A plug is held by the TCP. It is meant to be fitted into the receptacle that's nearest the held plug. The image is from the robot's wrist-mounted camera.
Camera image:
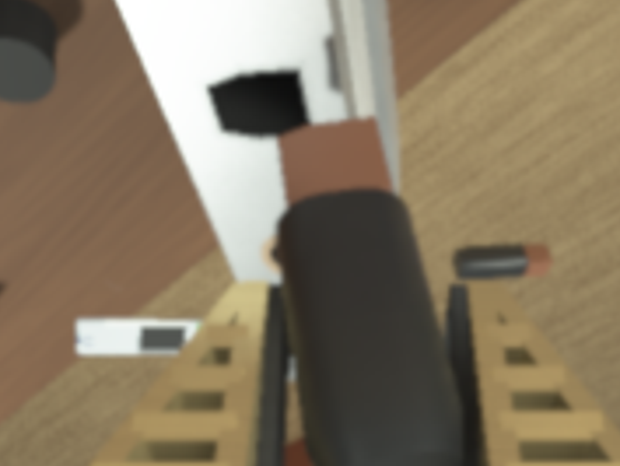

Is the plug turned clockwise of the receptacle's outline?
Yes.
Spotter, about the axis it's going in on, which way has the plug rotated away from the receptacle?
Clockwise
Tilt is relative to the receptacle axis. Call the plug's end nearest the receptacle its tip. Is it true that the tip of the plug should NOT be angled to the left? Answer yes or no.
yes
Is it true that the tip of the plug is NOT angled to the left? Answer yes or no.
no
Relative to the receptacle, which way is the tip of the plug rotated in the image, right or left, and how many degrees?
Left, 9.6 degrees
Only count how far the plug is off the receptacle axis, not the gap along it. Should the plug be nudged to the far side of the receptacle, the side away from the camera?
Yes
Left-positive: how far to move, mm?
10.2 mm
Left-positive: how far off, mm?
-10.2 mm
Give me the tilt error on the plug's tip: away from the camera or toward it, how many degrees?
Away from the camera, 3.1°
